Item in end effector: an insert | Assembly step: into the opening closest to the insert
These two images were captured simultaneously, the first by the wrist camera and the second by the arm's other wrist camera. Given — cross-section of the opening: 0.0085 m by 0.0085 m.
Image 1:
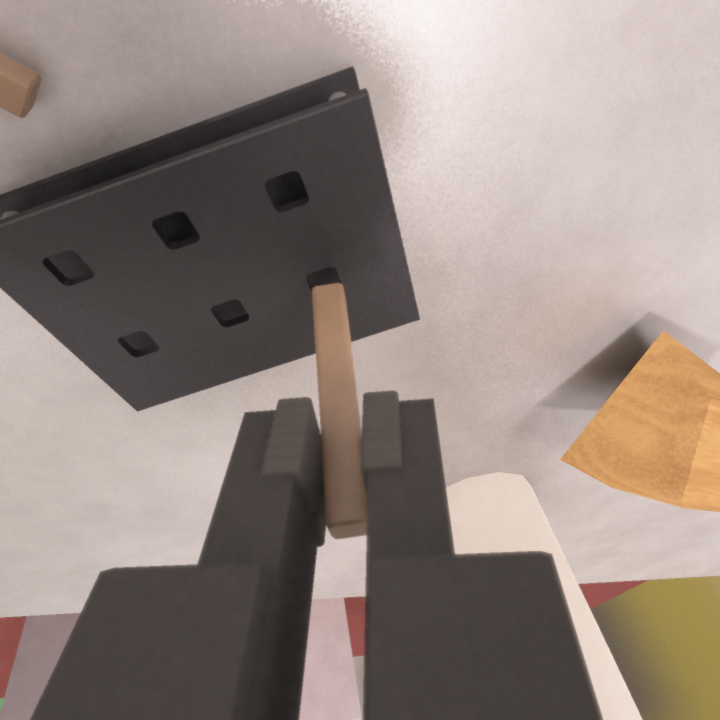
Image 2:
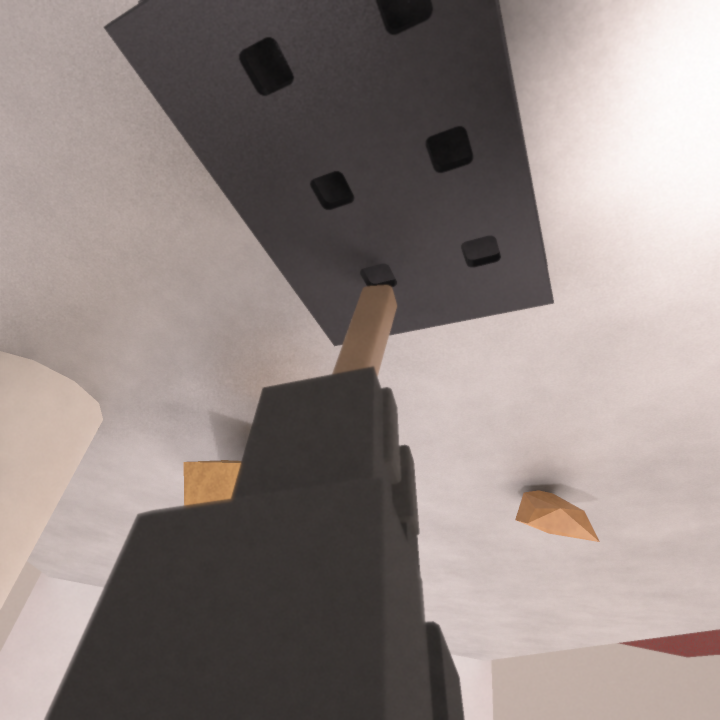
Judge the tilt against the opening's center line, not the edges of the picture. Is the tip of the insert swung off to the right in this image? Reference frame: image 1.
Yes.
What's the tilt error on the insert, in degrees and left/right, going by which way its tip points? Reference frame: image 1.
5° right
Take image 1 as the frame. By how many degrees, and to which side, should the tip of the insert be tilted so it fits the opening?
5° to the left
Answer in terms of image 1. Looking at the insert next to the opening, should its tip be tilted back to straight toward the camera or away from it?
Its tip should be tilted back away from the camera.
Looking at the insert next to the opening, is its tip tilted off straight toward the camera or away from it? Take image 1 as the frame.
Its tip is tilted off toward the camera.
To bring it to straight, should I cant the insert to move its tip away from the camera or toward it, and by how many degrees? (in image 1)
Tip away from the camera, 4°
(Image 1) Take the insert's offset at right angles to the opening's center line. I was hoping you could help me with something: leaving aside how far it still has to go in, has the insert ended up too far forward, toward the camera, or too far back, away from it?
forward
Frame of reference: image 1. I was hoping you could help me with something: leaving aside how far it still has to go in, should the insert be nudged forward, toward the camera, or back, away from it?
back
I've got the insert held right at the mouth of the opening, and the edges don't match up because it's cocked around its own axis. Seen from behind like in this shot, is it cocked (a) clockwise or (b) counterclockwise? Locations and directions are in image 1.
a
